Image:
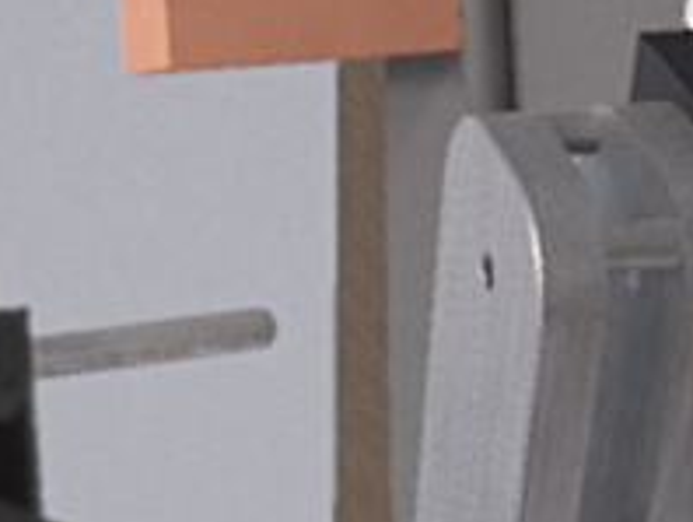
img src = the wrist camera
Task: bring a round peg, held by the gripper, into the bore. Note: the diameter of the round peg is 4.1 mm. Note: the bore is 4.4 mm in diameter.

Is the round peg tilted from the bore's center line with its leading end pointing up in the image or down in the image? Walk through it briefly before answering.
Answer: Leading end at (277, 326)
20 mm back along its center line: (75, 353)
If it were straight, that would be at (72, 344)
The difference has a component of 8.5 px down in the image
At about 10.51 px/mm, that's 8.5 / 10.51 = 0.8 mm
Its tail end leans asin(0.8 / 20) = 2° that way, so its leading end points up in the image
Answer: Up
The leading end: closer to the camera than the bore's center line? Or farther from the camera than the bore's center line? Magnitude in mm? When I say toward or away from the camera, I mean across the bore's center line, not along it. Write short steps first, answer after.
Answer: Leading end at (277, 326), bore at (487, 272)
Gap along the axis ≈ 27.9 mm
Pushed straight in, it lands at (554, 301)
Its miss has a component of 64.2 px closer to the camera
Scale that way ≈ 2.91 px/mm
Offset = 64.2 / 2.91 = 22.1 mm
Answer: 22.1 mm closer
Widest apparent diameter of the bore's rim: 39 px
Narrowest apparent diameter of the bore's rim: 11 px
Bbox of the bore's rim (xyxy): [482, 252, 493, 291]
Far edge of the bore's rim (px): (482, 272)
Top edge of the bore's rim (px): (486, 252)
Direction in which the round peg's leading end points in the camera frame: [0.97, -0.13, 0.21]
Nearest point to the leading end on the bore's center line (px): (239, 293)
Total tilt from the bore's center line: 6 degrees
